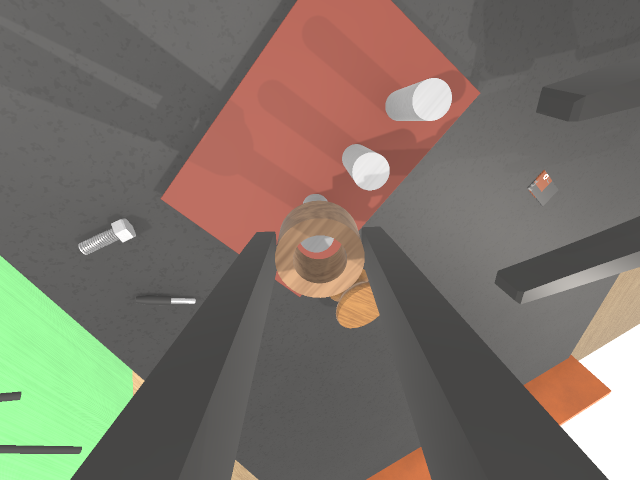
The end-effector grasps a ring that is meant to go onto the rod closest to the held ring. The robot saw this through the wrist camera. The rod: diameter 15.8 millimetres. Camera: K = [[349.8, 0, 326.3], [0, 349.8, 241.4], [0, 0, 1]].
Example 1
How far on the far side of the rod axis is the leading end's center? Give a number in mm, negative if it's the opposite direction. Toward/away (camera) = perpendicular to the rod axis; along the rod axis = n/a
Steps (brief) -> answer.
Leading end at [318, 238], rod at [316, 235]
Gap along the axis ≈ 7.3 mm
Pushed straight on, it lands at [318, 232]
Its miss has a component of 2.9 px closer to the camera
Scale that way ≈ 2.15 px/mm
Offset = 2.9 / 2.15 = 1.3 mm
Answer: -1.3
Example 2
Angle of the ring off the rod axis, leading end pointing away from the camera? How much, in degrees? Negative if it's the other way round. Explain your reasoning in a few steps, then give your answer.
If it were straight, the ring would be seen about 18° from end-on
It's seen about 25° from end-on
Its back end leans 25 - 18 = 7° farther from the camera, so its leading end points closer to the camera
Answer: -7
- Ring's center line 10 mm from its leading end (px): [319, 248]
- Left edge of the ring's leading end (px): [279, 239]
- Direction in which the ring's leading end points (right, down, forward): [-0.04, -0.43, 0.90]
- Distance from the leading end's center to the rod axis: 1.7 mm
